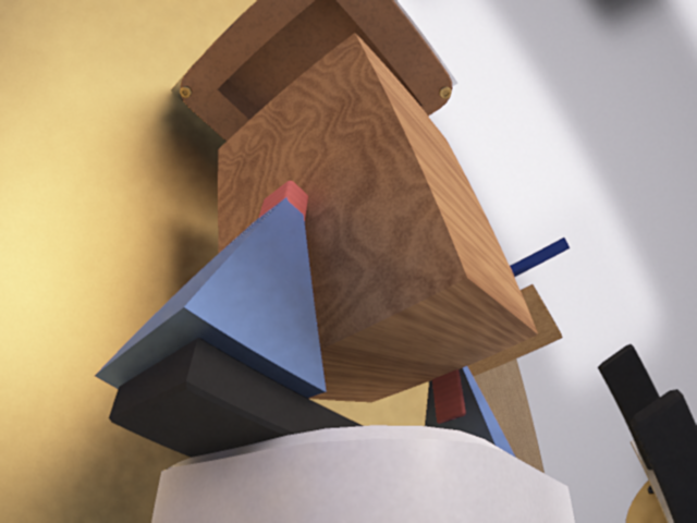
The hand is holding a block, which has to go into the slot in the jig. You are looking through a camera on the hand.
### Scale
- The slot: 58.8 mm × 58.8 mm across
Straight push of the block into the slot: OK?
No. Swing the block's rear end 14° to the left and 12° toward the viewer, pivoting on its leading end. Shift the block 10 mm to the left and 5 mm toward the viewer. Then guide it straight in.

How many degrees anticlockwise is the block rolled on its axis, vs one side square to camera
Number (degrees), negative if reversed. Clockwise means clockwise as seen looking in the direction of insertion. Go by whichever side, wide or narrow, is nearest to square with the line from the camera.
27
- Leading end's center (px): (339, 140)
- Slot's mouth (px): (318, 93)
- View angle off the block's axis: 42°
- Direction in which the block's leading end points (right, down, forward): [-0.20, -0.84, 0.51]
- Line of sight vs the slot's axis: 21°
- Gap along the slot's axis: 30 mm
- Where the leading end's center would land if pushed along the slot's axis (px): (341, 107)
